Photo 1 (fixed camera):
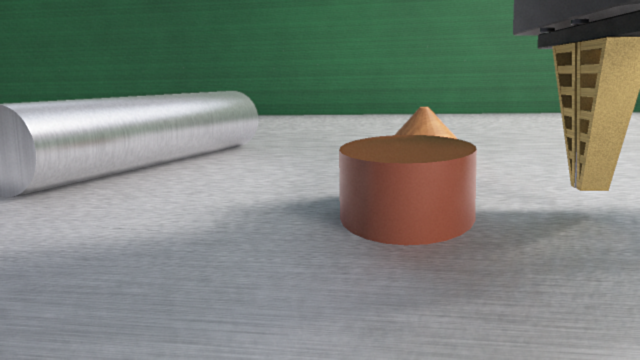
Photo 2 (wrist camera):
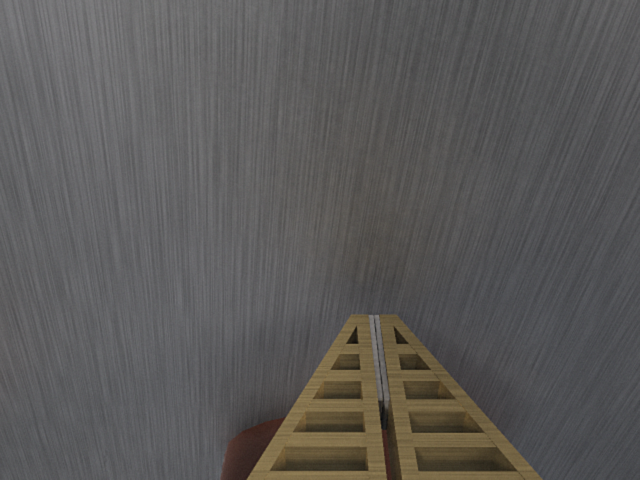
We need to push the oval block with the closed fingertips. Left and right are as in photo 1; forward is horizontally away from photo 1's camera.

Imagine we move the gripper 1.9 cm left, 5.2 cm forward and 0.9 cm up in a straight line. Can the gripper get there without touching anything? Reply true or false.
true
